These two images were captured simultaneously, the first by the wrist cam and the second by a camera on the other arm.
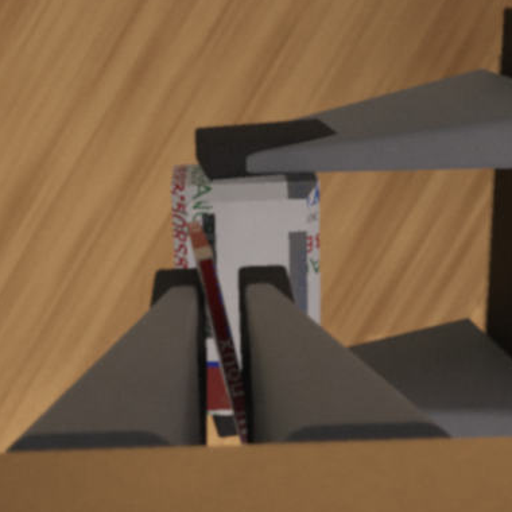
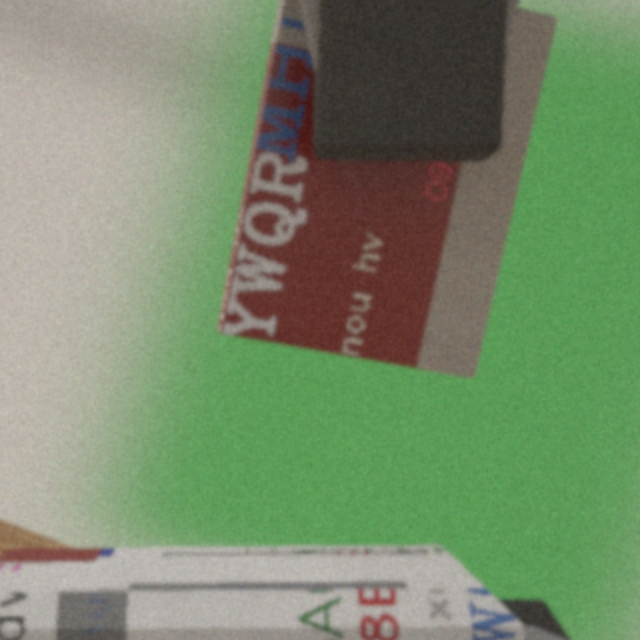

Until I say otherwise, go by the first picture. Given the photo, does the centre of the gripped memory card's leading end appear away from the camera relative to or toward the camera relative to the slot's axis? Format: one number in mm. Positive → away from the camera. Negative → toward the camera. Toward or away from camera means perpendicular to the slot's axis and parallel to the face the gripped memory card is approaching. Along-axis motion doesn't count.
-5
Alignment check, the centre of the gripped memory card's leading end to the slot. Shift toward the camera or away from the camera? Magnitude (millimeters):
5 mm away
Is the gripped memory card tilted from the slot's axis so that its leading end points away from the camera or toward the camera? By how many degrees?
11° away
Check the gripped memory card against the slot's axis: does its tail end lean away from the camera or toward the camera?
Toward
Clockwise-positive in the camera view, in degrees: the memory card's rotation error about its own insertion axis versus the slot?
-11°
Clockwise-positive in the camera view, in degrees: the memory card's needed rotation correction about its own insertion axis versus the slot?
11°
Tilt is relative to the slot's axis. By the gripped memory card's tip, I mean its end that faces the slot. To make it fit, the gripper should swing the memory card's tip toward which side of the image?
Right
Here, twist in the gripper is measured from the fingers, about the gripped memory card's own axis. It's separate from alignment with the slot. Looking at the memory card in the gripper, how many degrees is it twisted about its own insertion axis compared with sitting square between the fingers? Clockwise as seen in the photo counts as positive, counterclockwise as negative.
-11°
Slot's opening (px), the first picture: x=210, y=277
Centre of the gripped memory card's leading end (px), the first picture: x=209, y=294
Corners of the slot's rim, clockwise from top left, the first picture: x=201, y=213, x=215, y=213, x=219, y=338, x=206, y=339
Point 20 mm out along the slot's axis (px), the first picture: x=211, y=327
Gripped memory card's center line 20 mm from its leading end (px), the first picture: x=219, y=326
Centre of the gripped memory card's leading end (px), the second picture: x=347, y=355
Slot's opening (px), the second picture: x=294, y=553
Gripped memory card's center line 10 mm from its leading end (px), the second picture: x=370, y=244
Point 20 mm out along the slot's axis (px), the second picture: x=294, y=334
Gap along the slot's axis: 18 mm
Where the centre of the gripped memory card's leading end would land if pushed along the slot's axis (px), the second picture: x=346, y=552
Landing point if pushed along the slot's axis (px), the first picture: x=209, y=252
